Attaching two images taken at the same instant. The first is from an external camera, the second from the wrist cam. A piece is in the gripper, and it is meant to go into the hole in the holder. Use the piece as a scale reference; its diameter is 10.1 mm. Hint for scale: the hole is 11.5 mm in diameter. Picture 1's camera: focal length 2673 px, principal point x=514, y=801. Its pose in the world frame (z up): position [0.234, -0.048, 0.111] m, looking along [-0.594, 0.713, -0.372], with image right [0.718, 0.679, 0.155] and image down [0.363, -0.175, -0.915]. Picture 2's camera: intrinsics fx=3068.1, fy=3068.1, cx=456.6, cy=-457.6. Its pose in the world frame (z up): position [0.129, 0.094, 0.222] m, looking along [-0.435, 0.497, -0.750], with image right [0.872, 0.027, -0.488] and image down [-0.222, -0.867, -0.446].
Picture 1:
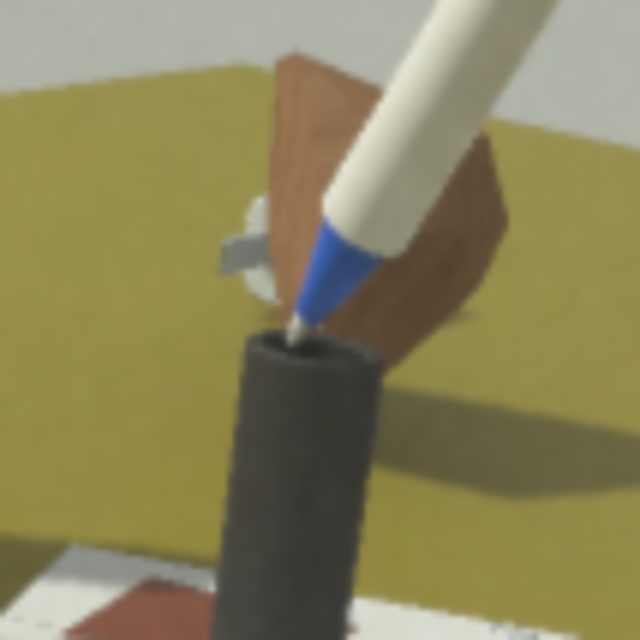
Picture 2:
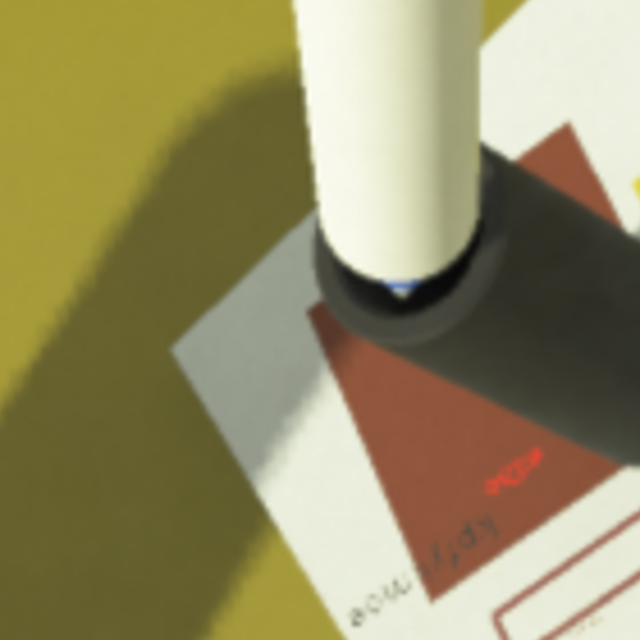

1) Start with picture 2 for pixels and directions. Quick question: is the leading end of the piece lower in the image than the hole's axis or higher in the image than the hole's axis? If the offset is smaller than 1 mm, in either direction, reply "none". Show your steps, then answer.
Leading end at x=403, y=287, hole at x=407, y=230
Gap along the axis ≈ 0.4 mm
Pushed straight in, it lands at x=406, y=289
Its miss has a component of 52.1 px down in the image
Scale that way ≈ 14.84 px/mm
Offset = 52.1 / 14.84 = 3.5 mm
Answer: Lower
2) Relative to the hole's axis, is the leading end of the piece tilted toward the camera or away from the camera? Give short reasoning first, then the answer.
Leading end at x=403, y=287
30 mm back along its center line: x=395, y=138
If it were straight, that would be at x=157, y=158
The difference has a component of 162.9 px toward the camera
At about 13.1 px/mm, that's 162.9 / 13.1 = 12.4 mm
Its back end leans asin(12.4 / 30) = 24° that way, so its leading end points away from the camera
Answer: Away
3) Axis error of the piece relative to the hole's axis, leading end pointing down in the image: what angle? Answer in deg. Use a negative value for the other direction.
15
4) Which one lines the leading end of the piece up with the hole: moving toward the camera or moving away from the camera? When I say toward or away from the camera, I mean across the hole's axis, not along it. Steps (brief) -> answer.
Picture 2: leading end at x=403, y=287, hole at x=407, y=230
Picture 1: leading end at x=289, y=345, hole at x=316, y=347
Let g be the gap along the axis, d the offset away from picture 2's camera, and s the offset downward in picture 2
s ≈ 3.5 mm
In picture 2 it looks -1.6 mm out along the axis: 0.57 g + 0.82 d - 0.01 s = -1.6
In picture 1 it looks -0.3 mm out along the axis: 0.97 g + 0.22 d - 0.05 s = -0.3
Solving: g = 0.4 mm, d = -2.2 mm
Answer: Away
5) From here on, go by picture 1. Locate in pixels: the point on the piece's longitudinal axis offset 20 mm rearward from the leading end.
x=373, y=208
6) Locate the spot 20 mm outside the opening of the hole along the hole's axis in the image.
x=339, y=166
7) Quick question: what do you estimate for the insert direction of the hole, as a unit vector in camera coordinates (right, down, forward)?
[-0.16, 0.92, 0.37]
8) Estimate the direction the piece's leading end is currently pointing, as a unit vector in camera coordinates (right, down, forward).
[-0.49, 0.62, 0.61]
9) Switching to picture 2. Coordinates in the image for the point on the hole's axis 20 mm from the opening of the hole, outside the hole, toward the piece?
x=251, y=144
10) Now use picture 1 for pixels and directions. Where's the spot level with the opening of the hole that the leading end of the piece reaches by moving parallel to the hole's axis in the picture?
x=289, y=349
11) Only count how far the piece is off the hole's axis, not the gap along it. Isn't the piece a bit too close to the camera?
Yes
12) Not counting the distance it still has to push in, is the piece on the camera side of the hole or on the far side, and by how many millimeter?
On the camera side, 2.9 mm.
